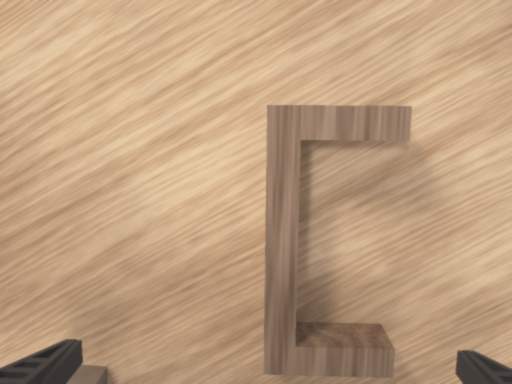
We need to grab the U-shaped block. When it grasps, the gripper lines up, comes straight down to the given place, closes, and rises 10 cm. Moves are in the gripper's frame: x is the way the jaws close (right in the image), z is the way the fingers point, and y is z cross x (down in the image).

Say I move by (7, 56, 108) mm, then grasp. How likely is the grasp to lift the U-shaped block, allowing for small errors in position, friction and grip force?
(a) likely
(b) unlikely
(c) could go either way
b
